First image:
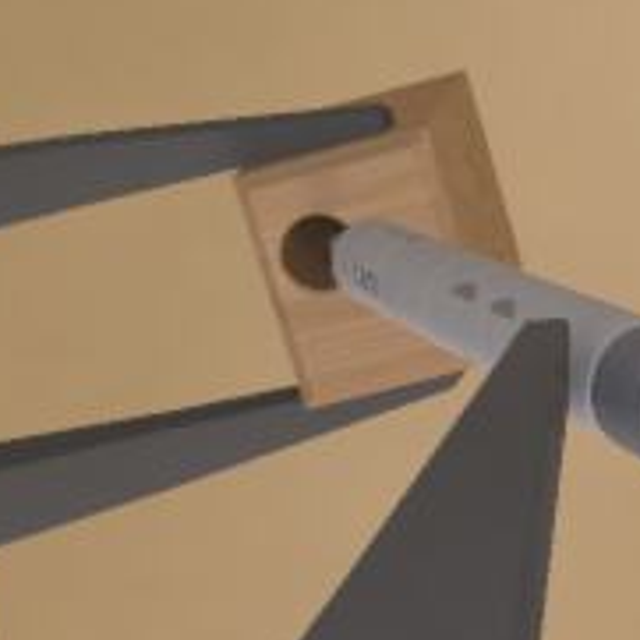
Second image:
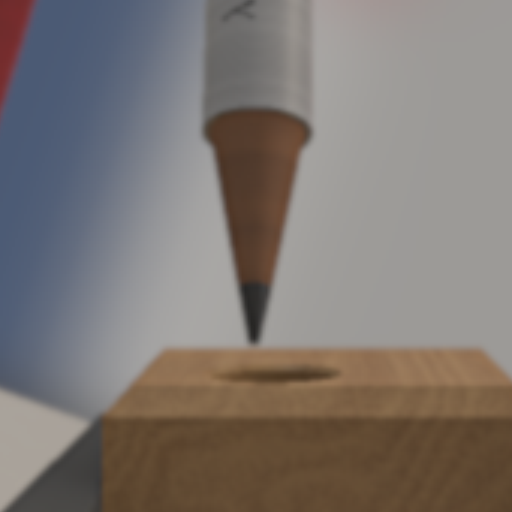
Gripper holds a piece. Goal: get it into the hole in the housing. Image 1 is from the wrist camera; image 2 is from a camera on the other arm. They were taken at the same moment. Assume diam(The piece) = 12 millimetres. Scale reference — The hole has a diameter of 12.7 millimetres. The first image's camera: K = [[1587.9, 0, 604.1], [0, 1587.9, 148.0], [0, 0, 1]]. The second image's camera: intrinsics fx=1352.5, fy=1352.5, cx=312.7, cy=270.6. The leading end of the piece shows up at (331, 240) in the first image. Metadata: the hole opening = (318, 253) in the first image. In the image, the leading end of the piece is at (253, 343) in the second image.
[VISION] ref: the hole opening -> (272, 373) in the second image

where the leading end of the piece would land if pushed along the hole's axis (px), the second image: (254, 368)
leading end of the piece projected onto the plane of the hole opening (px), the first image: (334, 236)
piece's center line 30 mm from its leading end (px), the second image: (257, 84)

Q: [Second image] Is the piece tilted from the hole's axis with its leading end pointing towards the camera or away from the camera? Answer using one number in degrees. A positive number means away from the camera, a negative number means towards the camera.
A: -26

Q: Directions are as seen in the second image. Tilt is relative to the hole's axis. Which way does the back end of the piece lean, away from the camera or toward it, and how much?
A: Away from the camera, 26 degrees.
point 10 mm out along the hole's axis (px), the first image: (305, 270)
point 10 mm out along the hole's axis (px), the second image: (272, 271)
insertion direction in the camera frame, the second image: [0.00, 1.00, 0.07]
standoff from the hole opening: 3 mm
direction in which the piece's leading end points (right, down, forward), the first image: [-0.41, -0.06, 0.91]
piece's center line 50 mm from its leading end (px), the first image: (428, 285)

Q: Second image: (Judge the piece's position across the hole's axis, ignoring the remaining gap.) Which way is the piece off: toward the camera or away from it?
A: Away from the camera, 3 mm.

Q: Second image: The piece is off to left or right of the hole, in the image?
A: Left

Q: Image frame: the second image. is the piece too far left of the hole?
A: yes

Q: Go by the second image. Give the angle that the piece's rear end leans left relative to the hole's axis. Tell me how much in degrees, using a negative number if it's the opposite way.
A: -1
